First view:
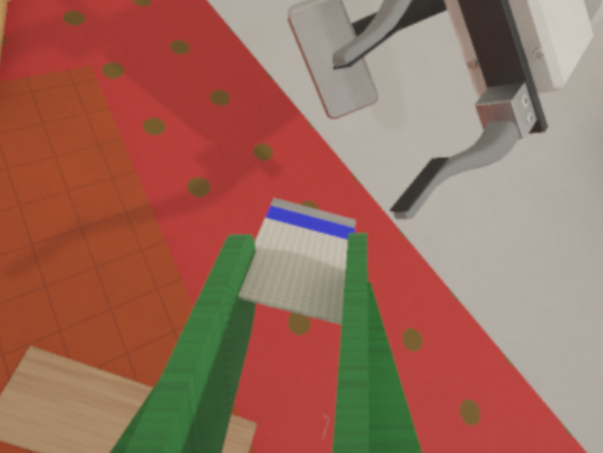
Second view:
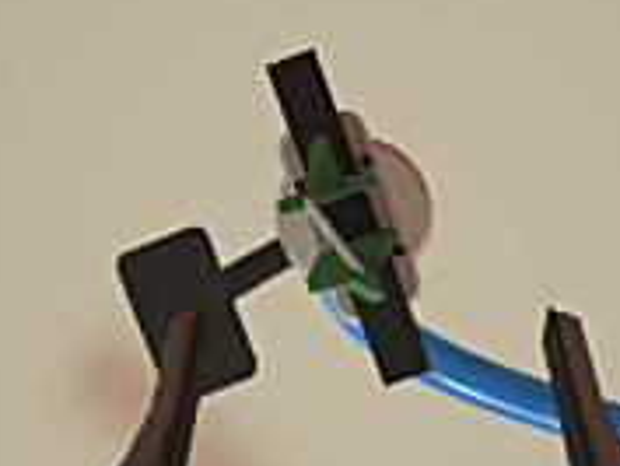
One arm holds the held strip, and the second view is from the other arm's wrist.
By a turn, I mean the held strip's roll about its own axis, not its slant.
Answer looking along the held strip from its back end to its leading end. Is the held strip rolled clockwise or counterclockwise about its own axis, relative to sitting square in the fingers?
clockwise
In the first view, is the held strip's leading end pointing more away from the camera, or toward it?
away
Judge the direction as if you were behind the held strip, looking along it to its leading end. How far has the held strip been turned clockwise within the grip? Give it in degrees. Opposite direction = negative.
16
